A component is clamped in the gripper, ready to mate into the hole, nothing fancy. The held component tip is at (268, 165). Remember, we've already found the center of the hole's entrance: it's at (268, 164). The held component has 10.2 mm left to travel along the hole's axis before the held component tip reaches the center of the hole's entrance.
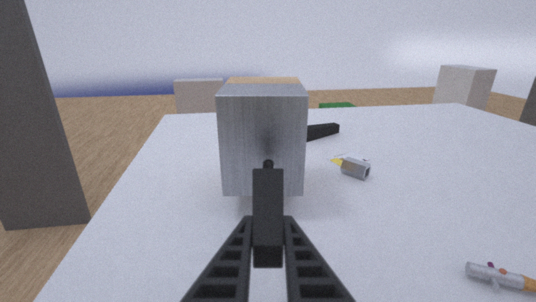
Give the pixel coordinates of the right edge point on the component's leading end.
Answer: (273, 165)
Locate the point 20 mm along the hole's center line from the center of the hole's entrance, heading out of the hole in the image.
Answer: (268, 177)
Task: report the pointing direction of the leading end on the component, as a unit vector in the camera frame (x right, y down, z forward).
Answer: [0.00, -0.43, 0.90]
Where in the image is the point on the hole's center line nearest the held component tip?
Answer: (268, 171)
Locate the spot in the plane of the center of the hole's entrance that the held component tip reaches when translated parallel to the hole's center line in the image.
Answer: (268, 159)
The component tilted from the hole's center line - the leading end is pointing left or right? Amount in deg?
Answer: 0 degrees
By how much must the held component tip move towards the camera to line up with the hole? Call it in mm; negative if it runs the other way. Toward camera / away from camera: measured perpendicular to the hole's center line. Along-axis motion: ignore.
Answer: -4.4
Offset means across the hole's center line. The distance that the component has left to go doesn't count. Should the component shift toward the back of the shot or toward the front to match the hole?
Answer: Toward the back
